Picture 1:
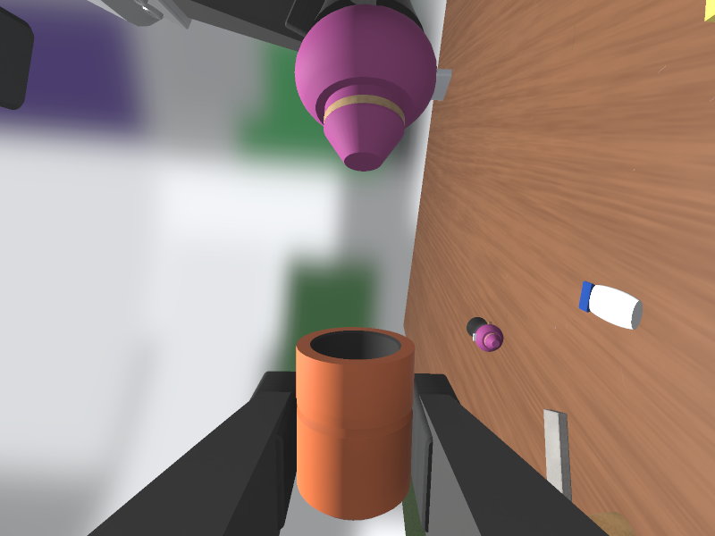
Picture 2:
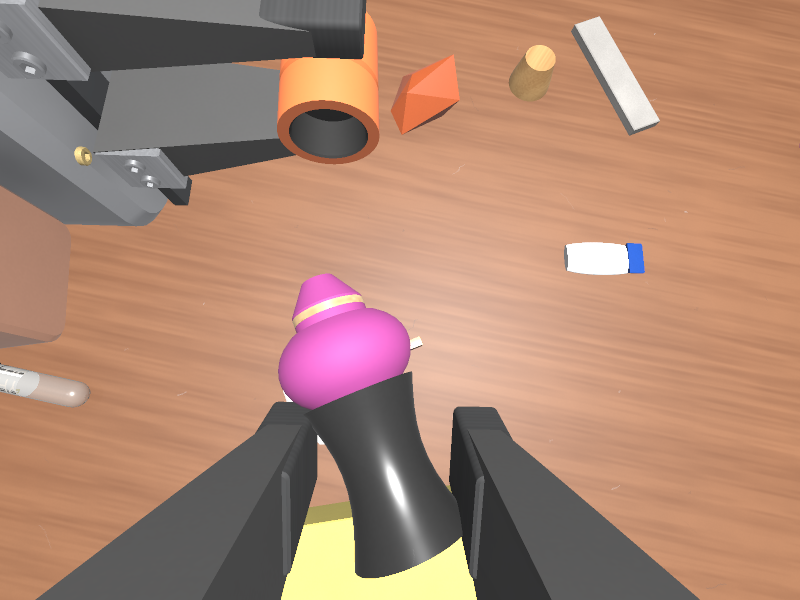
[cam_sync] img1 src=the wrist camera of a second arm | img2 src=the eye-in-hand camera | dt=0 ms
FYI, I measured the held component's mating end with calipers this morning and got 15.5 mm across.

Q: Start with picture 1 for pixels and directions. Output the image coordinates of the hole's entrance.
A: (355, 343)
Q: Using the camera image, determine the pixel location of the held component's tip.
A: (363, 162)
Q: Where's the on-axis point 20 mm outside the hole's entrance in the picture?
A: (357, 245)
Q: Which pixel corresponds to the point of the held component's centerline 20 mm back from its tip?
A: (365, 72)
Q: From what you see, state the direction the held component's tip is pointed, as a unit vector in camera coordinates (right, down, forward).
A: [-0.03, 0.97, -0.24]
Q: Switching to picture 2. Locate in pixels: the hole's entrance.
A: (329, 135)
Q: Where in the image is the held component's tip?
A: (317, 281)
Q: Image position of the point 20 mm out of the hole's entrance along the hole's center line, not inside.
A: (327, 212)
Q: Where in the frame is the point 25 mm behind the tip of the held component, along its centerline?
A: (357, 390)
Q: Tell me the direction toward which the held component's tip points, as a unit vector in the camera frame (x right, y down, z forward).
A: [-0.37, -0.90, 0.21]
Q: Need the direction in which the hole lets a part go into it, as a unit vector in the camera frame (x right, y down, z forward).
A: [-0.03, -0.97, 0.26]
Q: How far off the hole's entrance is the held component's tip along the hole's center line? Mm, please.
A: 35.9 mm
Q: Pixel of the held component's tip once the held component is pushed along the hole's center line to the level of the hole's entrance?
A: (320, 138)
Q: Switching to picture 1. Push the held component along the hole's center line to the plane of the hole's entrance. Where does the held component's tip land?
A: (360, 346)
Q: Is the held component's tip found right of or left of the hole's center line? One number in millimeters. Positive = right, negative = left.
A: 0.9
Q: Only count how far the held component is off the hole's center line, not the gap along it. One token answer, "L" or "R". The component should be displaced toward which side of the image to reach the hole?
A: L
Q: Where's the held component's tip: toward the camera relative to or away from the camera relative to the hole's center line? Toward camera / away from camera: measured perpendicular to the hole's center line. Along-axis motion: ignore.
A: toward
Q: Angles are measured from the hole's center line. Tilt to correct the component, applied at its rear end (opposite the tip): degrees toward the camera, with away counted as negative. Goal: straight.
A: 20°
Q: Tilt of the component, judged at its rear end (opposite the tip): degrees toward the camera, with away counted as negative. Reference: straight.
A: -20°
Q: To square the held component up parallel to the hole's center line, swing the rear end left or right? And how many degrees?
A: left, 1°
